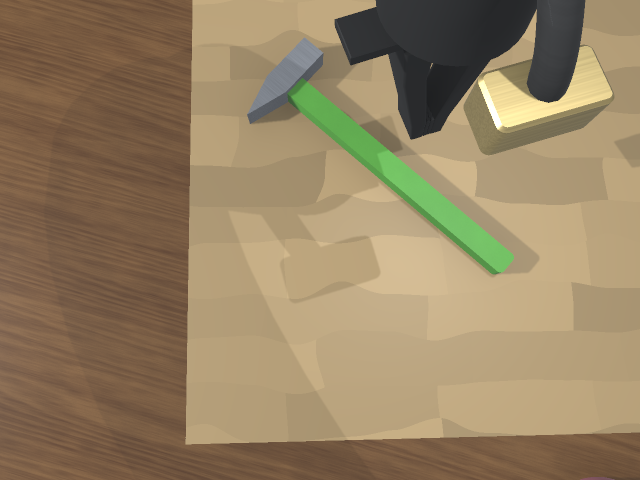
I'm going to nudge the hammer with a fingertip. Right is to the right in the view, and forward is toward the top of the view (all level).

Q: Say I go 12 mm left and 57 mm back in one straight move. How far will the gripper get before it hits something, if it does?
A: All the way
